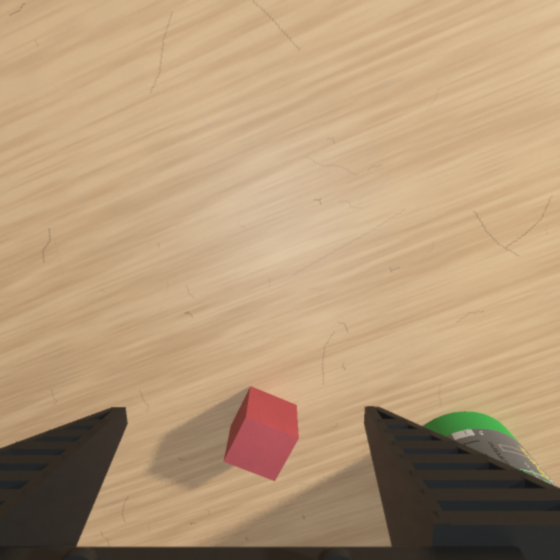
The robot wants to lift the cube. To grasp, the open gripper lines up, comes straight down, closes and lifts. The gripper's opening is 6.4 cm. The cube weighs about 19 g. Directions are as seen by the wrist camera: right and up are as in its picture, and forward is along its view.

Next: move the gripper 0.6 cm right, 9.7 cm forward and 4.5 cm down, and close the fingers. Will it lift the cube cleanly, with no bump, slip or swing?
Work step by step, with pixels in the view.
Open fingertips: [212, 436] and [335, 436]
Their height above the table: 1.3 cm
Way in: clear.
The fingers overlap it by 1.5 cm from their tips.
Width at the pads: 3.2 cm
Once gripped, the pads press on it about 10° from head-on.
Weight: about 19 g
Center of mass: [262, 431], 0.4 cm horizontally from the middle of where it's gripped
The pads can hold that.
Answer: Yes.

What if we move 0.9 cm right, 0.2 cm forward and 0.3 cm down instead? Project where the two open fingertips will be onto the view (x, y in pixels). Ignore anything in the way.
[162, 424] and [394, 423]

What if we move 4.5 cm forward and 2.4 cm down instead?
[172, 437] and [338, 437]
